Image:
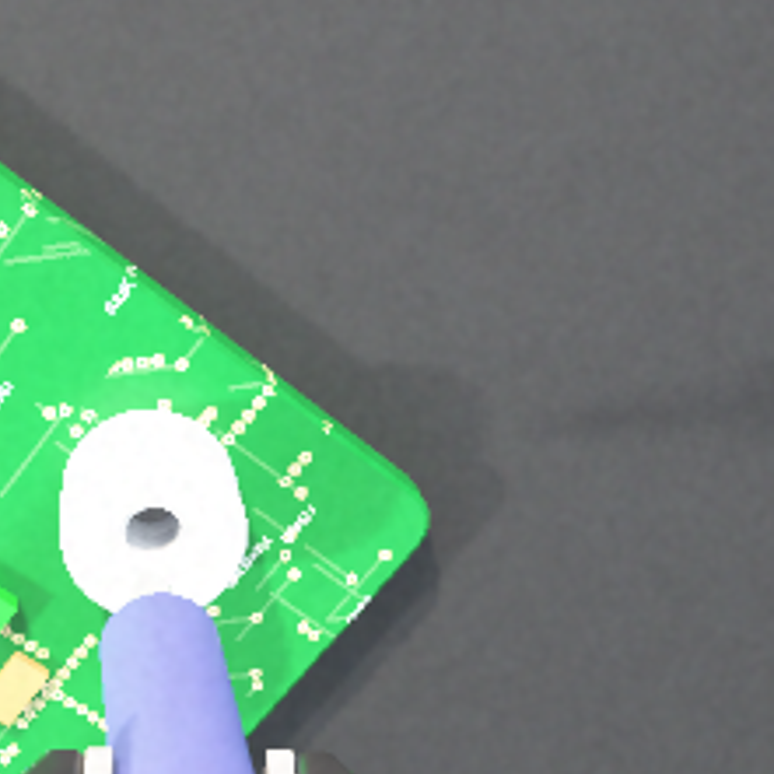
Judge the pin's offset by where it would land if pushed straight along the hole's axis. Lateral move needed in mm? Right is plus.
1.3 mm
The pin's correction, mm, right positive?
1.3 mm
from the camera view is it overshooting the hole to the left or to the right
to the left
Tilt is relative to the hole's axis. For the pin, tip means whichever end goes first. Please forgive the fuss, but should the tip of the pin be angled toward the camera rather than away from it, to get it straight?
Yes
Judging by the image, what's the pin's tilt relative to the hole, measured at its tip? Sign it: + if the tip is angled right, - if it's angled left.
-1.6°
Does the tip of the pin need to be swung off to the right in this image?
Yes.
